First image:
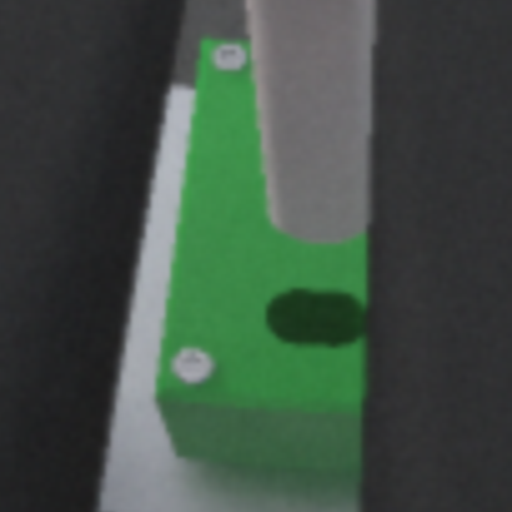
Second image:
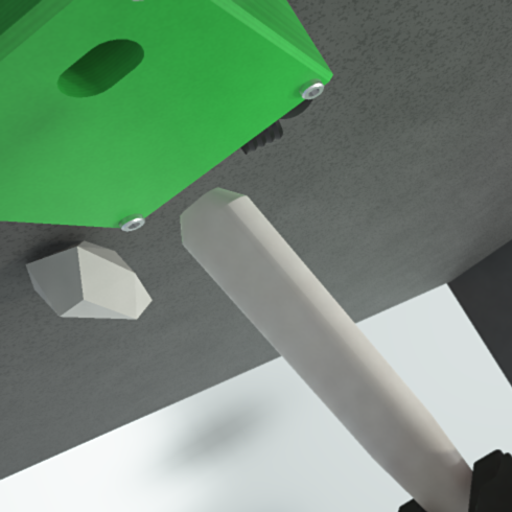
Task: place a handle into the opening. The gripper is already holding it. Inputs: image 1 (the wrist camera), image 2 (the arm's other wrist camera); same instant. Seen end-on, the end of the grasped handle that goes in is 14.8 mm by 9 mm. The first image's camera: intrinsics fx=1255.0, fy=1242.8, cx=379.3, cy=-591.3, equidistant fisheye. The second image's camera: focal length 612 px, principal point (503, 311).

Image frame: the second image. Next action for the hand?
Swing the handle's rear end 8.8 degrees to the left and 9.1 degrees nearer to the camera, pivoting on its leading end. Move the handle 1.9 mm to the left and 4.7 mm nearer to the camera. Then push it straight in.
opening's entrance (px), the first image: (317, 317)
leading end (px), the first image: (324, 228)
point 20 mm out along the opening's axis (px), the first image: (318, 274)
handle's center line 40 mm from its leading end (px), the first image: (311, 41)
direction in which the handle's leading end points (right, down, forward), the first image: [0.01, 0.96, 0.28]
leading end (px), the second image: (199, 202)
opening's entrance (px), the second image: (101, 69)
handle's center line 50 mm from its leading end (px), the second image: (377, 407)
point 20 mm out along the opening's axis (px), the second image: (163, 167)
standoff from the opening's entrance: 26.4 mm
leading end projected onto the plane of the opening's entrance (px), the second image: (121, 79)
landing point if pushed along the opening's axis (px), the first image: (321, 290)

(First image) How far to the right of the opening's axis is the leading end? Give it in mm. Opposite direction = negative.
0.5
